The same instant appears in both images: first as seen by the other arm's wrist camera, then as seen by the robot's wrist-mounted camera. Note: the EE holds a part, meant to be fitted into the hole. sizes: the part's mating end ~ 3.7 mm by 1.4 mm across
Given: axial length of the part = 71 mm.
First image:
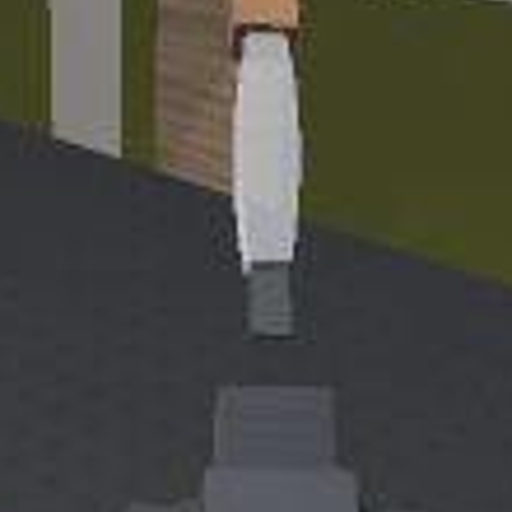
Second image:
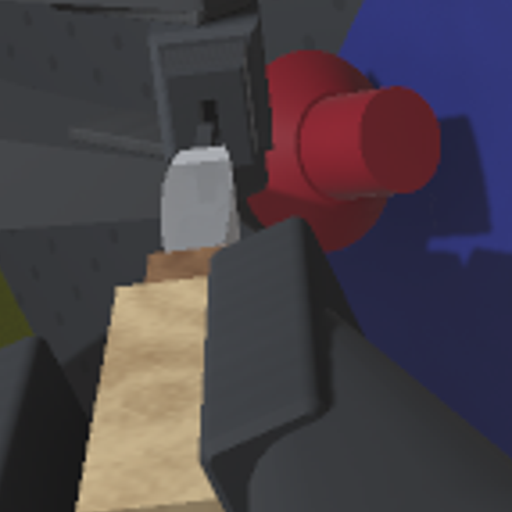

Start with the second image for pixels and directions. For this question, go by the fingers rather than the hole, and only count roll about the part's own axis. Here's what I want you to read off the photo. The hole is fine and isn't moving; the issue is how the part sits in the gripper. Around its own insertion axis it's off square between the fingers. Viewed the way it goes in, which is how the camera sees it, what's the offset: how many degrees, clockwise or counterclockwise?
19 degrees clockwise
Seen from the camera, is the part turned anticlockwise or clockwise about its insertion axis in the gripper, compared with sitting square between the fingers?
Clockwise
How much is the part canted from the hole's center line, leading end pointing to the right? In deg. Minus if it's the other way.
0
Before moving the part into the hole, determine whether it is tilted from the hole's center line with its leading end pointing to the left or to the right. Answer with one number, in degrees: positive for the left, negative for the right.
0
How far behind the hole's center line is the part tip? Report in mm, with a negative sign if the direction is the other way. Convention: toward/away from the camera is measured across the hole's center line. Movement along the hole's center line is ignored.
0.0
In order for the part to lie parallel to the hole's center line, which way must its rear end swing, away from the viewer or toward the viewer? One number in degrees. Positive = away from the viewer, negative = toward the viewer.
0
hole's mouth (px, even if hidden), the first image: (271, 402)
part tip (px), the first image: (270, 337)
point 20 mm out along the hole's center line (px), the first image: (267, 214)
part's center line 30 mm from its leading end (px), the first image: (264, 72)
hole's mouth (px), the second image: (209, 120)
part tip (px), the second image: (207, 143)
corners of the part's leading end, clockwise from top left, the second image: (197, 124), (212, 122), (217, 162), (202, 164)
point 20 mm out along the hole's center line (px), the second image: (204, 194)
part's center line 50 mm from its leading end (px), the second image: (189, 400)
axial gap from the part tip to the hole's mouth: 6.7 mm
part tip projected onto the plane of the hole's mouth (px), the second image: (209, 121)
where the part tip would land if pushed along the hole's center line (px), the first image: (271, 402)
